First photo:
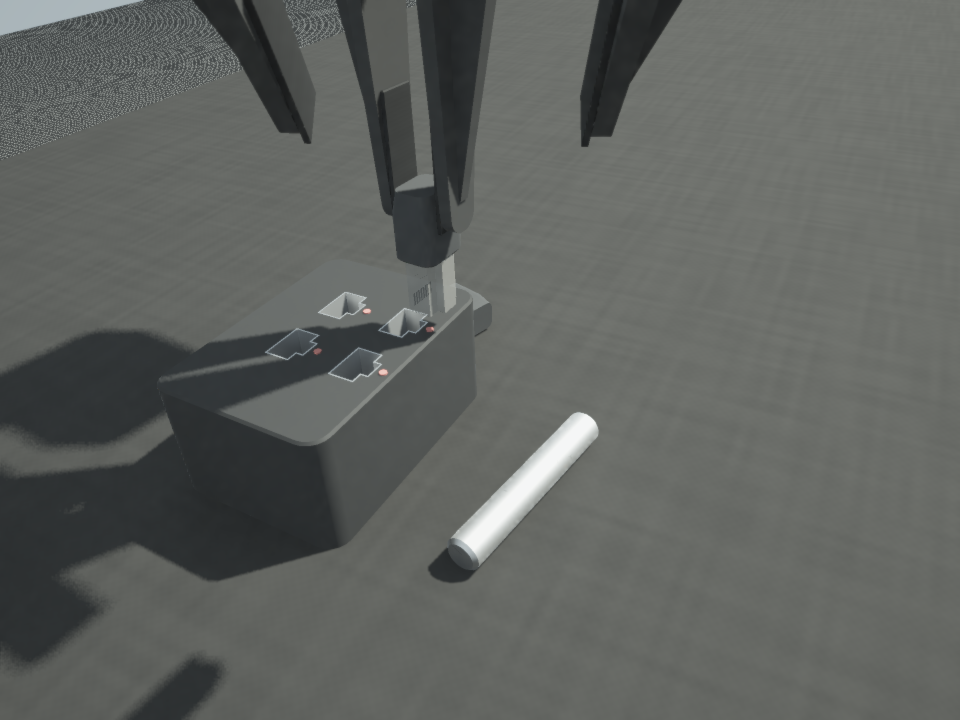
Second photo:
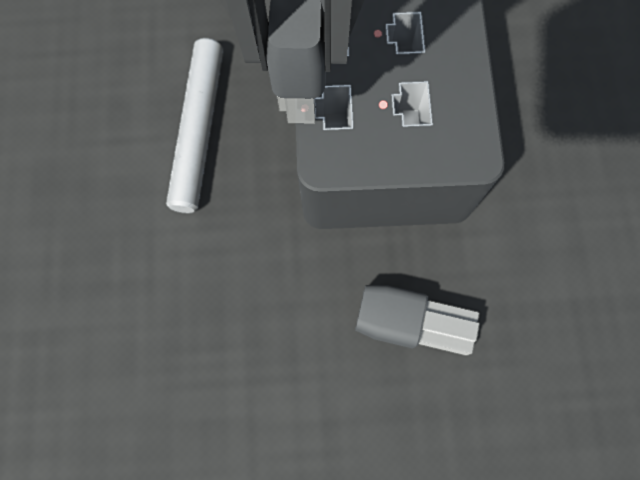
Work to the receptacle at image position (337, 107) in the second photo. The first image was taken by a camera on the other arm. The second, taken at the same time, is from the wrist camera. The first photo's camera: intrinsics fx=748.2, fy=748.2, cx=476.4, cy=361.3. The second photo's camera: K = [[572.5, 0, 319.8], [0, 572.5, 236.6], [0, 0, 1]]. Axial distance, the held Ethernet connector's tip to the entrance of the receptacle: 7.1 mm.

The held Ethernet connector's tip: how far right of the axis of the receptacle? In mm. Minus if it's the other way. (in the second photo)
-8.9
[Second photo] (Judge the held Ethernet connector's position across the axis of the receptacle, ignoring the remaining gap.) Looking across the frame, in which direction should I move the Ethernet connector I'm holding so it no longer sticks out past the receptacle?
To the right.
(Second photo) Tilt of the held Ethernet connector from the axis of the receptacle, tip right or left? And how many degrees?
0.0°
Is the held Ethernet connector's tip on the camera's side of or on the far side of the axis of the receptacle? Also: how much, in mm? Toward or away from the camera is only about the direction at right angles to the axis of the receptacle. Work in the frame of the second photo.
2.2 mm to the camera's side
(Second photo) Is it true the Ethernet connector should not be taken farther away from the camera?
No
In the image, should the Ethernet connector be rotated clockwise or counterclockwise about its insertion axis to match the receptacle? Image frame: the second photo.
counterclockwise
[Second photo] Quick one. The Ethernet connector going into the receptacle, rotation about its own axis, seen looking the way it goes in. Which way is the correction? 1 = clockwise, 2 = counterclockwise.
2
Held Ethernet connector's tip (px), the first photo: (433, 303)
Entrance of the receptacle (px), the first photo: (403, 322)
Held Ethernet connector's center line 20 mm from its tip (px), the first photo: (427, 234)
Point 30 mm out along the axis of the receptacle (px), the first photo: (391, 220)
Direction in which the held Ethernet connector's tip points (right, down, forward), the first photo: [0.04, 0.81, 0.59]
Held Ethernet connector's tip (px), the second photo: (302, 102)
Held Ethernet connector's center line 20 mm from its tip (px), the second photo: (298, 56)
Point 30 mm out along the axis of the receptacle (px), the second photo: (339, 38)
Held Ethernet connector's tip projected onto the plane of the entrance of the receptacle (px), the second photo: (303, 115)
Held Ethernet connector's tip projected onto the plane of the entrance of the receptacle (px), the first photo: (435, 326)
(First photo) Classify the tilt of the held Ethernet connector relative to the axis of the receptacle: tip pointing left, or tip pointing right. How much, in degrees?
0.0°
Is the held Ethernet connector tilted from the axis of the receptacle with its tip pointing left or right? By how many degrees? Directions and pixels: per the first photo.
0.0°
